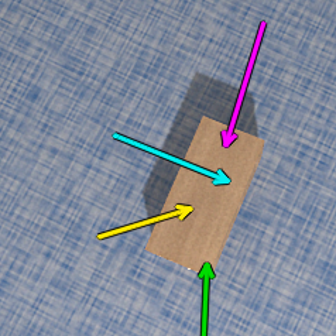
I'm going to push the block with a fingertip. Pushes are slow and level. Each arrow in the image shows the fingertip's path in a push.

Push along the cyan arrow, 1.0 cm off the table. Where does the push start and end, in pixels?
From (115, 135) to (227, 181)

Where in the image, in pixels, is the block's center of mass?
(207, 200)

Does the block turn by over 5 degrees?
Yes.
